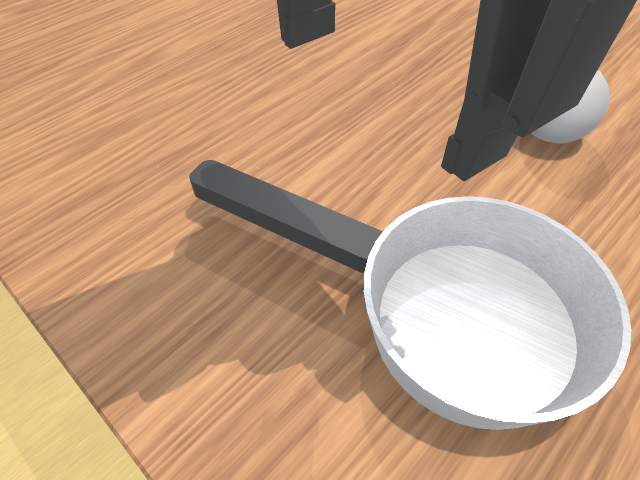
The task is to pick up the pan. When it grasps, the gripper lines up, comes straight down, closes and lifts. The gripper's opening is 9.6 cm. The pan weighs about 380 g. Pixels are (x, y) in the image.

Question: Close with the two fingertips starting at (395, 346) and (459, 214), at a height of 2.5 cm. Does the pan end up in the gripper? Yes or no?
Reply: No
